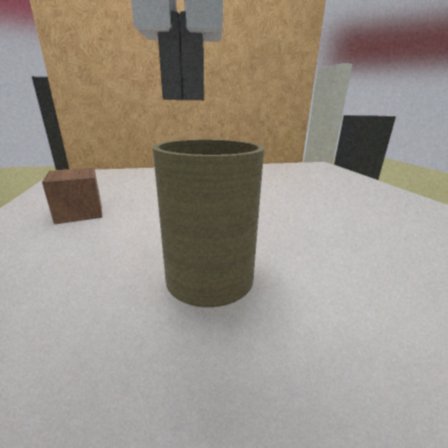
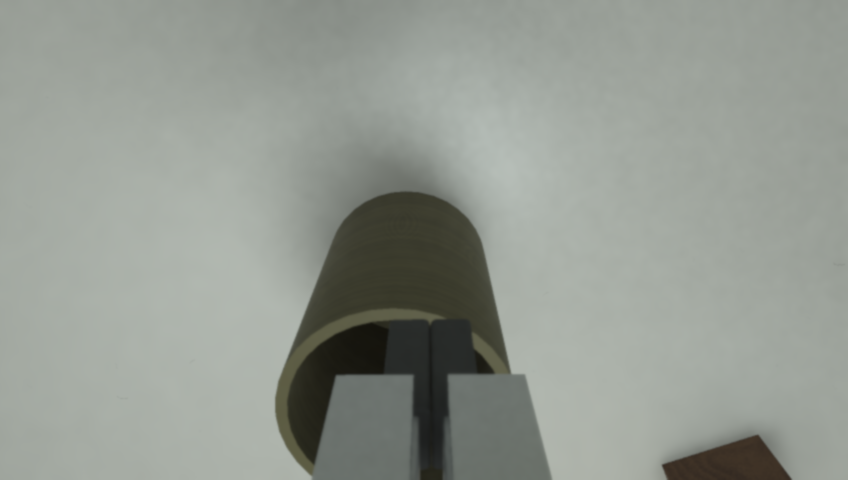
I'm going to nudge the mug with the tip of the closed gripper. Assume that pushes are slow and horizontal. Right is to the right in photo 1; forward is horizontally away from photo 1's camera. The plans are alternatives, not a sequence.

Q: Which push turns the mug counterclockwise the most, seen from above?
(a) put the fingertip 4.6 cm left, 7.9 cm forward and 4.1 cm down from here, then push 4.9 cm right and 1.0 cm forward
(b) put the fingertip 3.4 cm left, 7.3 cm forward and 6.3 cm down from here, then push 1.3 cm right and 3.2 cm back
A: (b)

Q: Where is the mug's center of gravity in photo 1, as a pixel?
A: [206, 222]

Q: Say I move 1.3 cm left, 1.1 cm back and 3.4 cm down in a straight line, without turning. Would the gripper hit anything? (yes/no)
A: no
